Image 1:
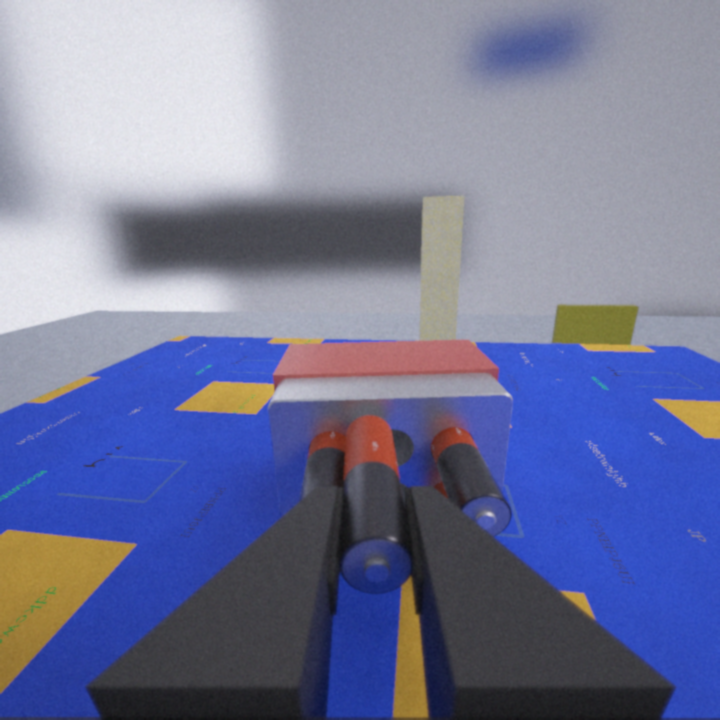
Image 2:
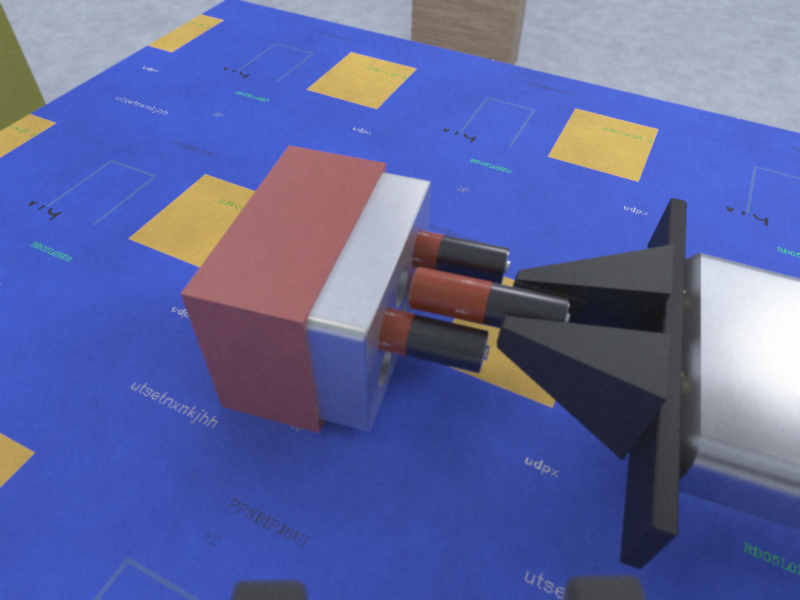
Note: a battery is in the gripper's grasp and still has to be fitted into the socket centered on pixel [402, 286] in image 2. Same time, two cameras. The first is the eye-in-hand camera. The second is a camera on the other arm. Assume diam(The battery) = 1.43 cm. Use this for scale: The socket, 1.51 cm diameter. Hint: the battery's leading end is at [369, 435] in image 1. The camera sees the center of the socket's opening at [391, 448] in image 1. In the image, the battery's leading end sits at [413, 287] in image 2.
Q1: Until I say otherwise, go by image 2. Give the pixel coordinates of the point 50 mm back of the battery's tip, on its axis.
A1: [564, 320]

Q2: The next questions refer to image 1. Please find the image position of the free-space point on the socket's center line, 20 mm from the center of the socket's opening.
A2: [398, 486]

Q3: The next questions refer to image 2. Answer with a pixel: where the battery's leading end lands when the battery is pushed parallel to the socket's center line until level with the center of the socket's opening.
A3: [396, 283]

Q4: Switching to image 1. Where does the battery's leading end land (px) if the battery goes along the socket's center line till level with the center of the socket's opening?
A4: [368, 425]

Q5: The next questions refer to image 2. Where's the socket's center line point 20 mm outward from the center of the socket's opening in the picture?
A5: [456, 298]

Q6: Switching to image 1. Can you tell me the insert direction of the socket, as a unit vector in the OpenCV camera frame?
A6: [-0.03, -0.33, 0.94]

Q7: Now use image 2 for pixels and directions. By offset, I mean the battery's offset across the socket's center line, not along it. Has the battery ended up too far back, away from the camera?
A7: No

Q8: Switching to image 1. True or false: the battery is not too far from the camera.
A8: True
